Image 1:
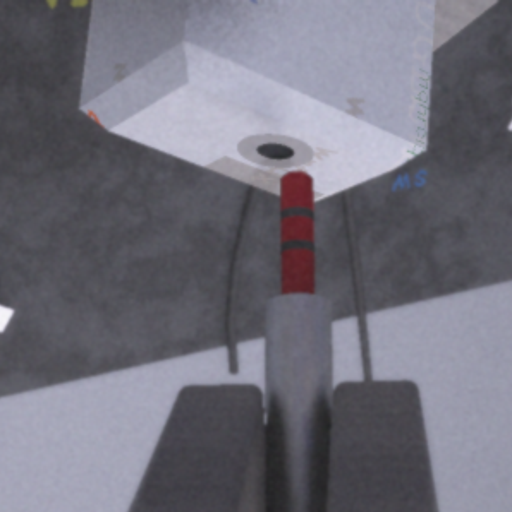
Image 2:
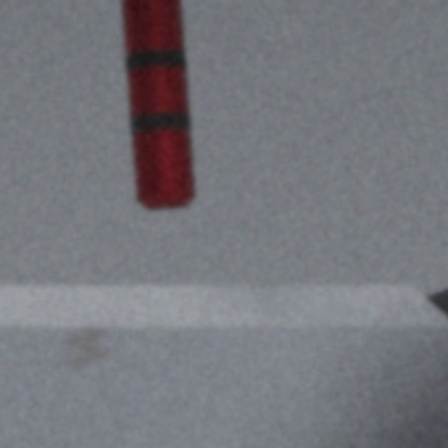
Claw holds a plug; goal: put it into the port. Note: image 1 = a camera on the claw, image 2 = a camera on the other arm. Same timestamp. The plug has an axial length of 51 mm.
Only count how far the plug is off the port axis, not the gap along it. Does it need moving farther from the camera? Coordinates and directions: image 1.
Yes.
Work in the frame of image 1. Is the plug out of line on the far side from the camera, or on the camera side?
On the camera side, 5 mm.
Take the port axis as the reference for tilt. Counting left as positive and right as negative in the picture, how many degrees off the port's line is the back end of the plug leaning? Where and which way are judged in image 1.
-5°
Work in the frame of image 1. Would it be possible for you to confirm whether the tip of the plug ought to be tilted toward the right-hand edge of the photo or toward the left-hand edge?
It ought to be tilted toward the right-hand edge.
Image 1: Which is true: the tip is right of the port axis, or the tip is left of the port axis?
Right
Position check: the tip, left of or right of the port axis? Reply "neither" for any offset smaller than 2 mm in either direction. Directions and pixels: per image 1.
Right
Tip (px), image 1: (296,175)
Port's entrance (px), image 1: (275,151)
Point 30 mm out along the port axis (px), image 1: (251,421)
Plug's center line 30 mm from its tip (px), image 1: (300,459)
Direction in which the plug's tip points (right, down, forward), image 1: [-0.02, -0.98, 0.20]
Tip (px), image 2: (166,208)
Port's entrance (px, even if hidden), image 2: (160,295)
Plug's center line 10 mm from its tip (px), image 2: (153,30)
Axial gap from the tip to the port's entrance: 0.005 m
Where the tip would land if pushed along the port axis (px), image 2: (167,287)
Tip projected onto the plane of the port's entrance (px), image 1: (300,134)
